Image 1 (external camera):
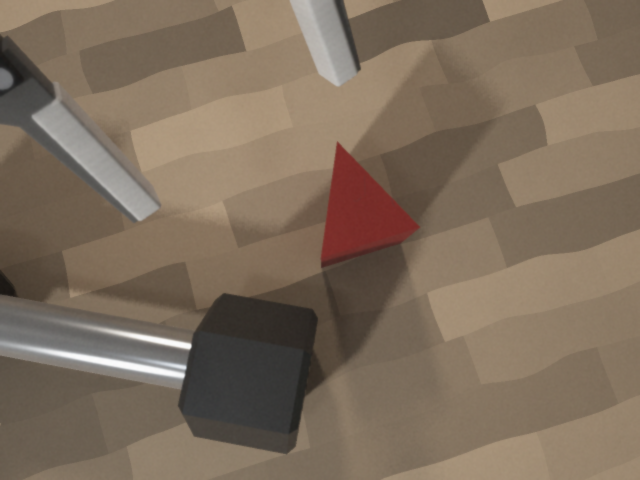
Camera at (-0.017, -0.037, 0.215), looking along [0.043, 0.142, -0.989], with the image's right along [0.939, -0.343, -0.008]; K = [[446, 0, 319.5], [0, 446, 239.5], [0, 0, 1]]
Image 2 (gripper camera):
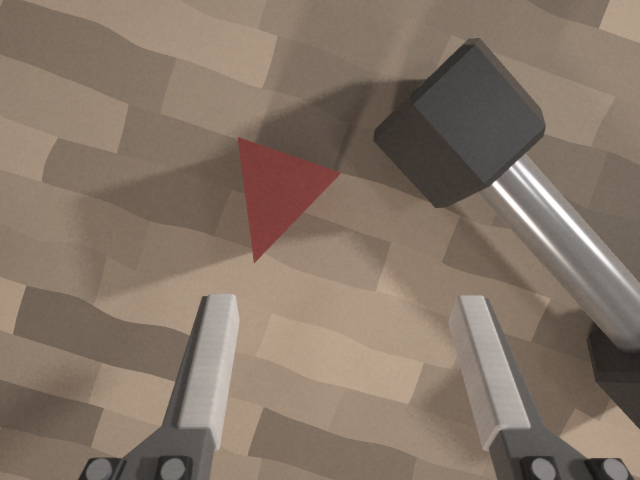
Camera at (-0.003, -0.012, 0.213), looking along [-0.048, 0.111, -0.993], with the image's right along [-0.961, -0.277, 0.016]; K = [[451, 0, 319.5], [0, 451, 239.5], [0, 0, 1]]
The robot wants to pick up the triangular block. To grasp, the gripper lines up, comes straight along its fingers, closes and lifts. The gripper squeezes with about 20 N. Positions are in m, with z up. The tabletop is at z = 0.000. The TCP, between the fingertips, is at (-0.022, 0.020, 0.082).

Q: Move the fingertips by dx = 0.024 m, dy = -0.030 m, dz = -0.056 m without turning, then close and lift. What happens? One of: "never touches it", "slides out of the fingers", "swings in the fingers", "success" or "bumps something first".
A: success

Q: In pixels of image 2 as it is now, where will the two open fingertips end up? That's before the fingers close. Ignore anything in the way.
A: (222, 188) and (377, 189)
